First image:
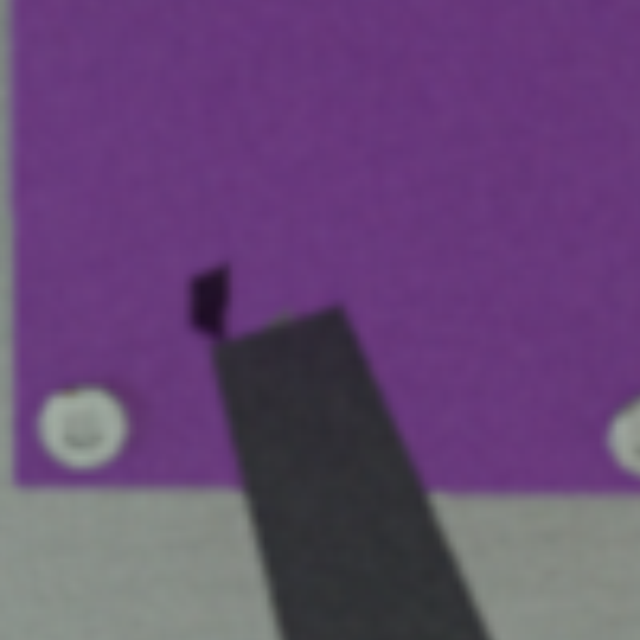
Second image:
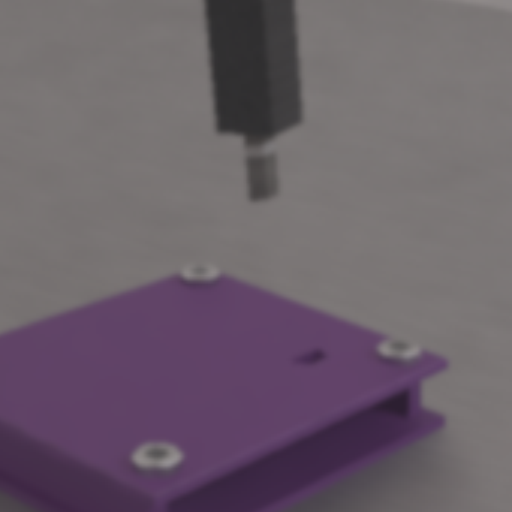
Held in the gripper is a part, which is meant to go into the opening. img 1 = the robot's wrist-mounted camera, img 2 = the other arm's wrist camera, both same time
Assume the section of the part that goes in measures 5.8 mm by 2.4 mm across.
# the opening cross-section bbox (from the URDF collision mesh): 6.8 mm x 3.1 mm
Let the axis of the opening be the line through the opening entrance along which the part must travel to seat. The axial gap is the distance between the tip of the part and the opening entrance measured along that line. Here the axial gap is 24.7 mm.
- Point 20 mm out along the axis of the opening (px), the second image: [312, 232]
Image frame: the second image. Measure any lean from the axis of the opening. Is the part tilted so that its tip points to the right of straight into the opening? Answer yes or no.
yes
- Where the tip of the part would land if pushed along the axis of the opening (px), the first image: [285, 259]
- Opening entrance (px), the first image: [208, 304]
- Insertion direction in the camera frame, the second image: [-0.07, 0.88, 0.47]
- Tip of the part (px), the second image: [266, 197]
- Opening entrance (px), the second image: [311, 357]
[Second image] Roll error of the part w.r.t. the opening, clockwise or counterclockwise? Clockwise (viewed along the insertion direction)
Counterclockwise
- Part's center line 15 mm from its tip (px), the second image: [257, 92]
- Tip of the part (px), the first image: [282, 350]
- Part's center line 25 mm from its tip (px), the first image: [323, 469]
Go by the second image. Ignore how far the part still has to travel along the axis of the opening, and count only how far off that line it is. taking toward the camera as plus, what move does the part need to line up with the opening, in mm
+1.4 mm
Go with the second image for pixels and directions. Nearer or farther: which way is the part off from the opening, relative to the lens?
Farther
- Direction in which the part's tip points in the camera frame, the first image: [-0.14, -0.24, 0.96]
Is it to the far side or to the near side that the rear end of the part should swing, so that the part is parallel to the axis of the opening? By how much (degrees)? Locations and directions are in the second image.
Near side, 3.9°
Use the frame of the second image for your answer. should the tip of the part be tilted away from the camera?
yes
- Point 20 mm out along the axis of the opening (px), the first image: [198, 380]
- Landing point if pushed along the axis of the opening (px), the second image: [267, 353]
